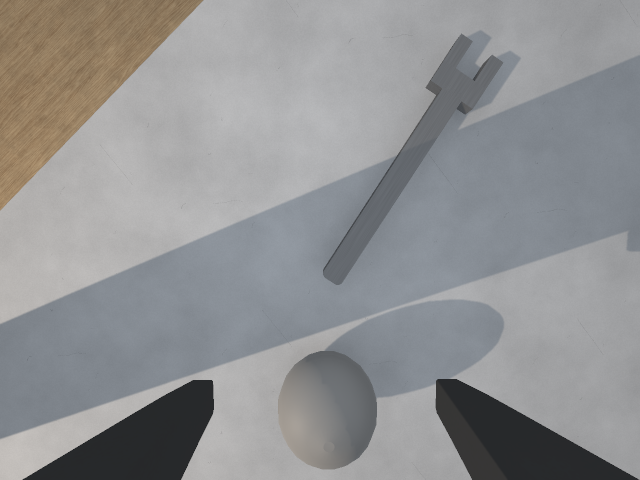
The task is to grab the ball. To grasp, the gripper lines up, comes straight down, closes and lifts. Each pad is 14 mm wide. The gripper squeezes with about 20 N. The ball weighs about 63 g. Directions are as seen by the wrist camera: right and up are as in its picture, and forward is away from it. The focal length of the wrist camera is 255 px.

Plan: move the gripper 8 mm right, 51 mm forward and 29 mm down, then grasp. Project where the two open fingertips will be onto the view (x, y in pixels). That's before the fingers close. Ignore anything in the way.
(261, 392) and (409, 391)

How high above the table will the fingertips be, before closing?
27 mm

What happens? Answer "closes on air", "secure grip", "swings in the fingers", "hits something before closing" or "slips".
secure grip

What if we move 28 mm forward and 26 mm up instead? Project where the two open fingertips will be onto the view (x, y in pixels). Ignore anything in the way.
(236, 312) and (411, 311)

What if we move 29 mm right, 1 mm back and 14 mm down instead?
(284, 432) and (509, 431)

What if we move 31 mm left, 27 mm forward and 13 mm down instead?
(175, 388) and (351, 387)
